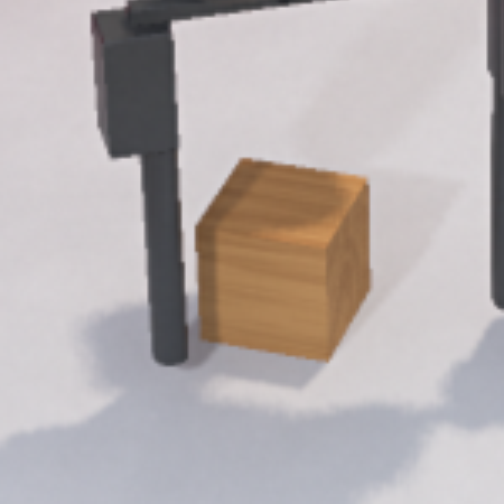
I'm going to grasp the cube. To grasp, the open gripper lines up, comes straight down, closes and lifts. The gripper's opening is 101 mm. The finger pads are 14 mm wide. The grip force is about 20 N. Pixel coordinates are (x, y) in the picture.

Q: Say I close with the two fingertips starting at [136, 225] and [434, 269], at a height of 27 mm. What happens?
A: It's held firmly, and lifts cleanly.
